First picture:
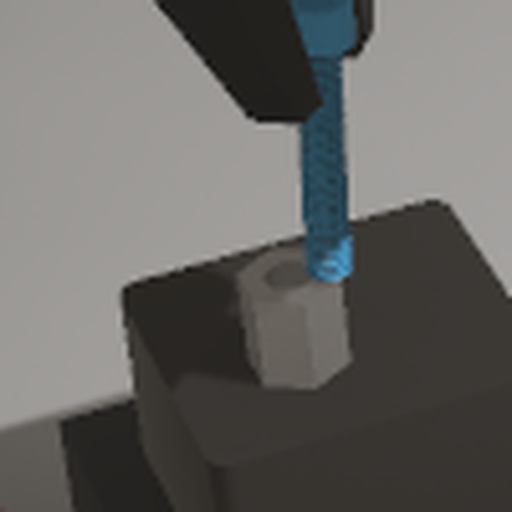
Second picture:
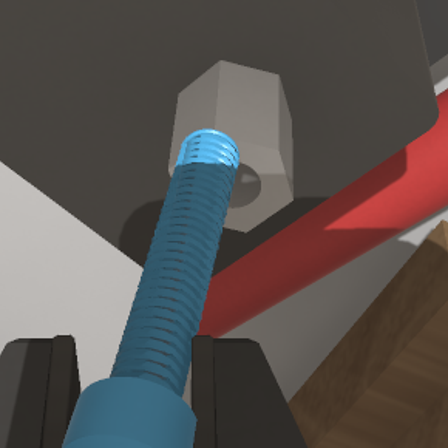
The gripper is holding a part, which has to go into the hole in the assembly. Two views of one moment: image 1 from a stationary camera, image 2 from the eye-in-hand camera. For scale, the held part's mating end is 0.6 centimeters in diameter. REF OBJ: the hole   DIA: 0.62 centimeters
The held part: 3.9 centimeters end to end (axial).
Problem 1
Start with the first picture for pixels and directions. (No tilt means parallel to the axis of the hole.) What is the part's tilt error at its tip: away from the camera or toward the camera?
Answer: The tip is off by 5° toward the camera.
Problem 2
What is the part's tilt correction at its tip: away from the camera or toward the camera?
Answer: The tip needs 5° away from the camera.
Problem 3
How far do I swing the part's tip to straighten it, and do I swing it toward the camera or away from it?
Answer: 5°, away from the camera
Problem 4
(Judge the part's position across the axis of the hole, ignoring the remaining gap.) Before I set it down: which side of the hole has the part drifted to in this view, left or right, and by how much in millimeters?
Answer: Right, 5.0 millimeters
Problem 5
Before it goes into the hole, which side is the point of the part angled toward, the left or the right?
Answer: It's angled toward the left.
